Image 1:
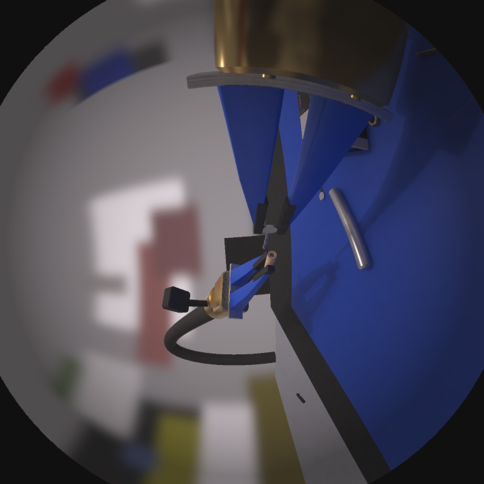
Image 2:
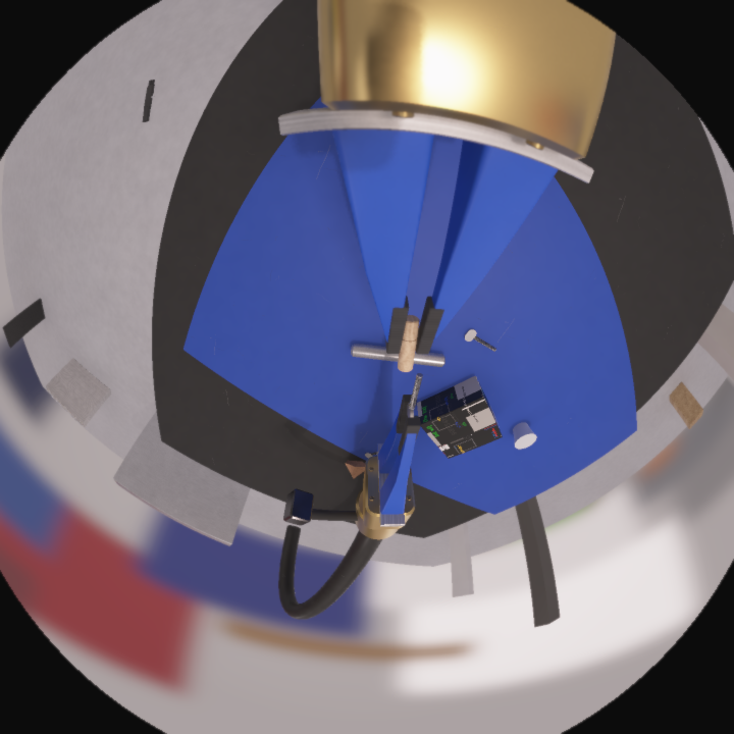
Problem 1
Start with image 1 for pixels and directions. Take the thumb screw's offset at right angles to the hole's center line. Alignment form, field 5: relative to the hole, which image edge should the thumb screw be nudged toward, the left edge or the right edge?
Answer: Right edge
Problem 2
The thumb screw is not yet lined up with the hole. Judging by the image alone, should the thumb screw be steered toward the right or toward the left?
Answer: Toward the right
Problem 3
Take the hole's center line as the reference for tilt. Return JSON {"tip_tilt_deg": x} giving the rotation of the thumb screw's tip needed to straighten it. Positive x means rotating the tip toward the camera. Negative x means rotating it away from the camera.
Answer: {"tip_tilt_deg": 2}
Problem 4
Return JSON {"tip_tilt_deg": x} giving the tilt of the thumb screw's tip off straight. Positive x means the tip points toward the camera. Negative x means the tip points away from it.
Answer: {"tip_tilt_deg": -2}
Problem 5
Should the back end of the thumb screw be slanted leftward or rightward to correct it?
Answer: It should be slanted leftward.
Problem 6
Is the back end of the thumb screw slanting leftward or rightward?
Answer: It slants rightward.
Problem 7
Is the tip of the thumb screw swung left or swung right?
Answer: It's swung left.
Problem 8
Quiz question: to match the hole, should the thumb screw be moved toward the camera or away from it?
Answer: Toward it
